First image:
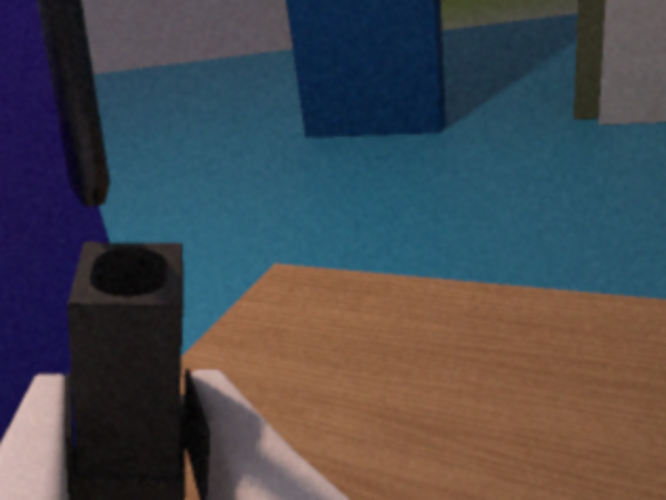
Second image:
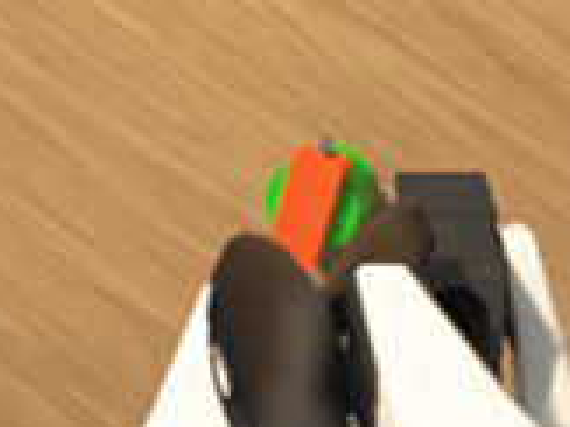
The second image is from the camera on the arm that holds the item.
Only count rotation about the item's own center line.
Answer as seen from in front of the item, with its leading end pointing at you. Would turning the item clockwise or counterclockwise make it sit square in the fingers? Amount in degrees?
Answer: Counterclockwise, 21°
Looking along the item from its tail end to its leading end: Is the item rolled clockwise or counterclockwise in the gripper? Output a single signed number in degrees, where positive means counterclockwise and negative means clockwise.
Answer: 21
